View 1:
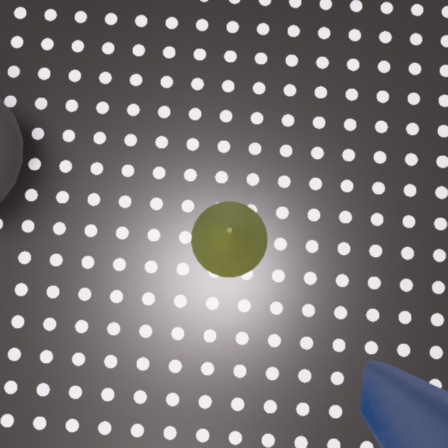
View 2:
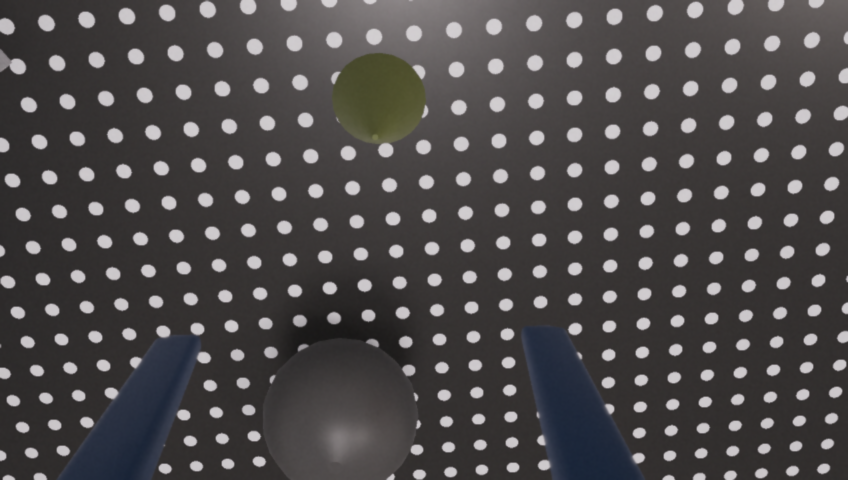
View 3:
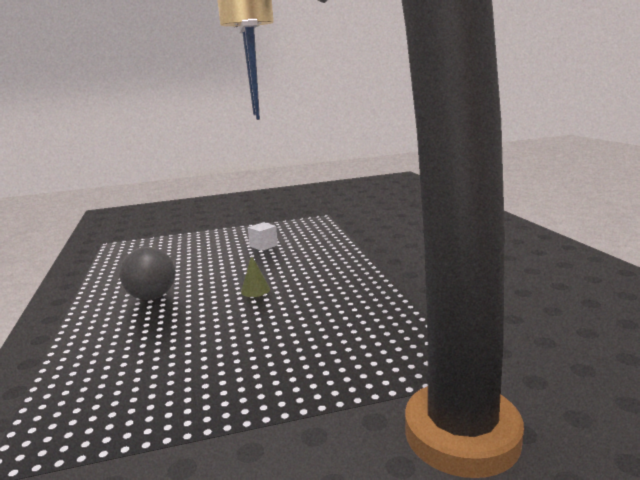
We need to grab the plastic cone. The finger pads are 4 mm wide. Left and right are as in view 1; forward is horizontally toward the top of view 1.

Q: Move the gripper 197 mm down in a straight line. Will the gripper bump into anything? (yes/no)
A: no
